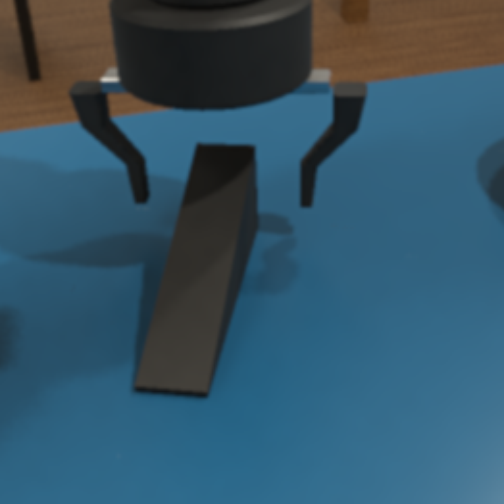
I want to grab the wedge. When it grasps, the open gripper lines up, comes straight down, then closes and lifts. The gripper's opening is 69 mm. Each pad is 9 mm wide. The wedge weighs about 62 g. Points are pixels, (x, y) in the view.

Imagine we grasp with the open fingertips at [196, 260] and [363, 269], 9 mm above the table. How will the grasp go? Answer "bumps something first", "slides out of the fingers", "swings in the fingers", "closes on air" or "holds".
bumps something first
